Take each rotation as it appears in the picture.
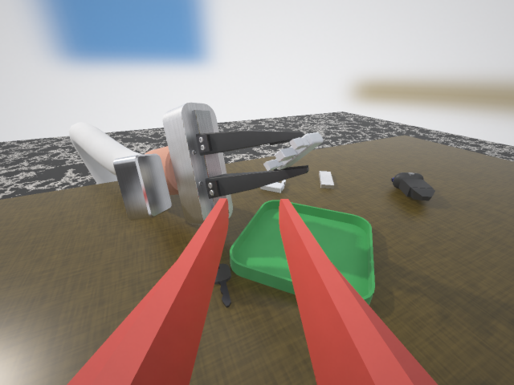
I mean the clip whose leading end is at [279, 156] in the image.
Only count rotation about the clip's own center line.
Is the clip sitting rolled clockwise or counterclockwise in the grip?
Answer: Counterclockwise
